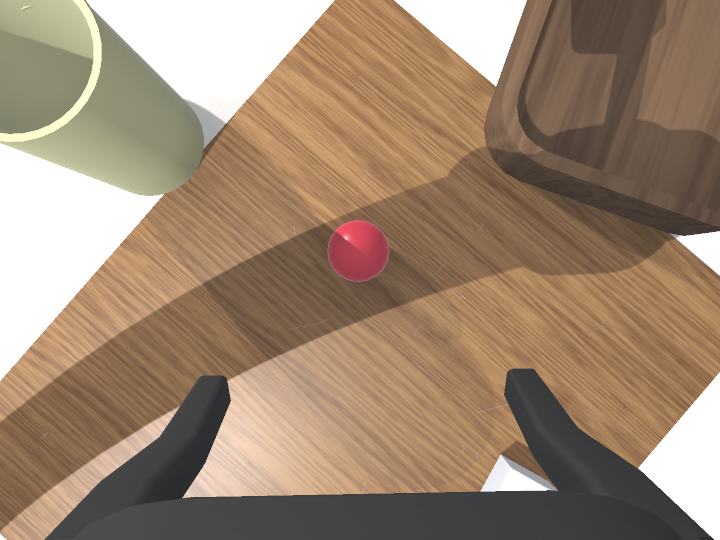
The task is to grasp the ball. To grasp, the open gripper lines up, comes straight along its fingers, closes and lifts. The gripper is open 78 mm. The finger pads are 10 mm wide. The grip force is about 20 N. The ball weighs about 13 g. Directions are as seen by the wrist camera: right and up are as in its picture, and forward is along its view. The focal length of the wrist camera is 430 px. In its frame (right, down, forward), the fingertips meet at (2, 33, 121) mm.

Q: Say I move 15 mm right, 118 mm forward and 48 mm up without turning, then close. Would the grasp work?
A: Yes

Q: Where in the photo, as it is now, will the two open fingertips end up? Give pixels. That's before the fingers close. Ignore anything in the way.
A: (320, 245) and (460, 242)

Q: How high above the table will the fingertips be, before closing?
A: 21 mm

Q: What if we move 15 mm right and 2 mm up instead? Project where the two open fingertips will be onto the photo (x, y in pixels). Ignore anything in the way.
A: (281, 383) and (558, 377)

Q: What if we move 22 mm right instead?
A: (308, 390) and (585, 383)

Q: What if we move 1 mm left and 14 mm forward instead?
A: (238, 378) and (486, 372)

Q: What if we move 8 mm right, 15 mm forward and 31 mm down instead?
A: (268, 475) and (514, 470)
